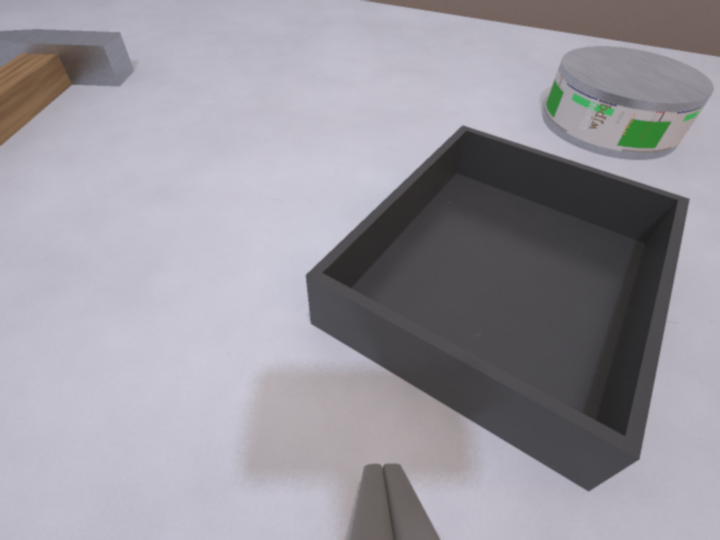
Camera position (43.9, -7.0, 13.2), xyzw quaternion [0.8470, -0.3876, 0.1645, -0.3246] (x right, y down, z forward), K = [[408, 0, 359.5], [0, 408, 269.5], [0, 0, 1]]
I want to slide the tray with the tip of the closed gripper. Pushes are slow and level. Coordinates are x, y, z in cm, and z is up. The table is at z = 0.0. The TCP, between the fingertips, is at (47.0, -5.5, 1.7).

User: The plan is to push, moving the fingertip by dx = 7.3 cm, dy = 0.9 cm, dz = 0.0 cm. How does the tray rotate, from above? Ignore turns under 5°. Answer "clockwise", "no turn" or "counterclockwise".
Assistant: no turn

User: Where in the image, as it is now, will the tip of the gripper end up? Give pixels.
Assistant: (485, 293)

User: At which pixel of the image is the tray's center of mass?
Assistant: (504, 267)

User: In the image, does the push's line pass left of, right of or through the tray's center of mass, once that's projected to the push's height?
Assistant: Through it
